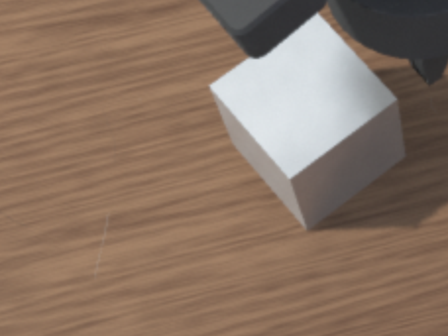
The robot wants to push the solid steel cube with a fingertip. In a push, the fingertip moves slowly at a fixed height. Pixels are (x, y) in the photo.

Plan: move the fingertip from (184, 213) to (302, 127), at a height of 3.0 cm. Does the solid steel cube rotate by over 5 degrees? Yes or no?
No

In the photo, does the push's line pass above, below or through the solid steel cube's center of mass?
Through it

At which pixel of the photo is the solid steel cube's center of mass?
(311, 122)

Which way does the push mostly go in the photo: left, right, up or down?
right
